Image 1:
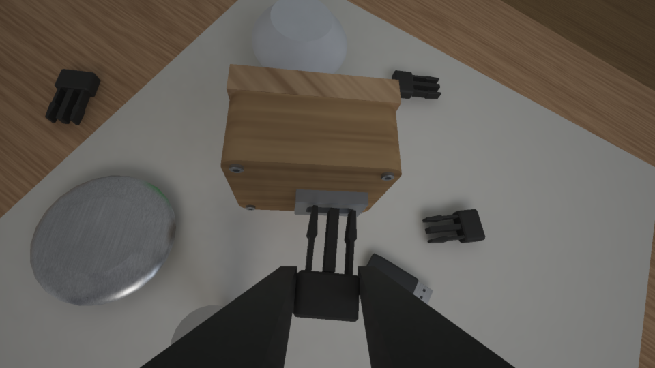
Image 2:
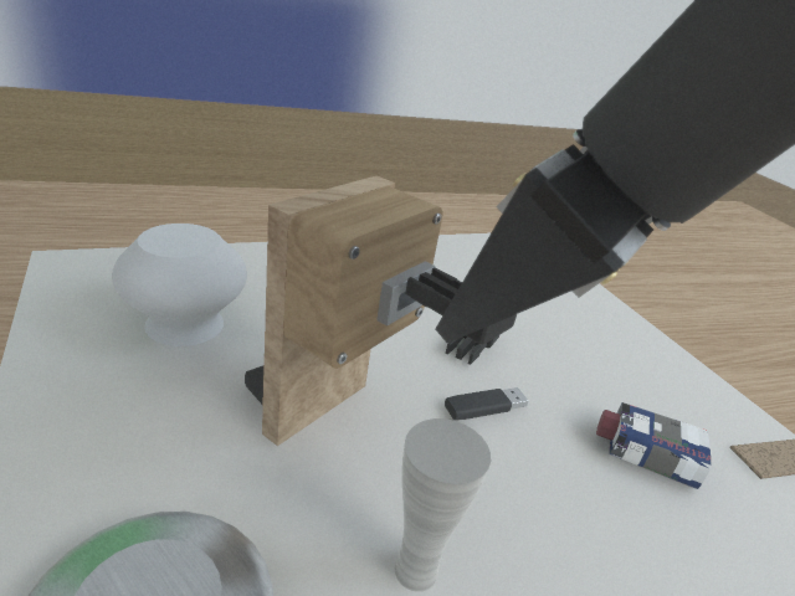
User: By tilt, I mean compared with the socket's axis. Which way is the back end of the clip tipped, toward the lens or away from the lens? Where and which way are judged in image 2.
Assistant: Toward the lens
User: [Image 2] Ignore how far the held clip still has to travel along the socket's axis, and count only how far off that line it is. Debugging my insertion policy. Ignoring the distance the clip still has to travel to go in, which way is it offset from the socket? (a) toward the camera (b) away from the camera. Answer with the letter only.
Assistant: a
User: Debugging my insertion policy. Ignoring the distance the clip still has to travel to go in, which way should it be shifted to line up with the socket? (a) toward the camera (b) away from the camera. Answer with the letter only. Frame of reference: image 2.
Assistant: b
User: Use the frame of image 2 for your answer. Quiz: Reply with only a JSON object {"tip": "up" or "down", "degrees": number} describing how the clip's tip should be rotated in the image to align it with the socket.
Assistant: {"tip": "down", "degrees": 3}
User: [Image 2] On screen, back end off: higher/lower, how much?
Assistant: Lower, 3°
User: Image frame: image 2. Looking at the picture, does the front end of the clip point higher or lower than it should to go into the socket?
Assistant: higher
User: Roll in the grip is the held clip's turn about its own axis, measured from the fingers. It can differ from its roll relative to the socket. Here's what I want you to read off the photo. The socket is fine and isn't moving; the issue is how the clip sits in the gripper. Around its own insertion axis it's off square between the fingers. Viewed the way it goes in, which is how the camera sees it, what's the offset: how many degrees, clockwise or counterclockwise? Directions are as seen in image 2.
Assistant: 9 degrees clockwise
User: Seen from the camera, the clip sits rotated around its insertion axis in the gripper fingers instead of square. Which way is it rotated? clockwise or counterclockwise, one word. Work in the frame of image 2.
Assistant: clockwise
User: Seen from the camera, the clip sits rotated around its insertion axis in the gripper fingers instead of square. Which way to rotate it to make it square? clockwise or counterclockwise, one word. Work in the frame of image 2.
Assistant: counterclockwise
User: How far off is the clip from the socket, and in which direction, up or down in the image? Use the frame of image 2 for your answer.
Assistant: 7.2 mm up
